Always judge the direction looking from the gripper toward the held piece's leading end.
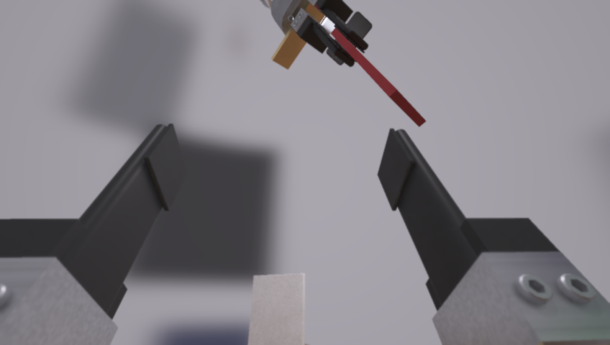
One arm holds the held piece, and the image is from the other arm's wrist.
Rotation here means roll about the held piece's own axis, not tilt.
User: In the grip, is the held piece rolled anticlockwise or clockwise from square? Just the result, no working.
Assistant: Anticlockwise
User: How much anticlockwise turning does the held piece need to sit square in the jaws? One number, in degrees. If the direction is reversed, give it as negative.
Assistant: -4
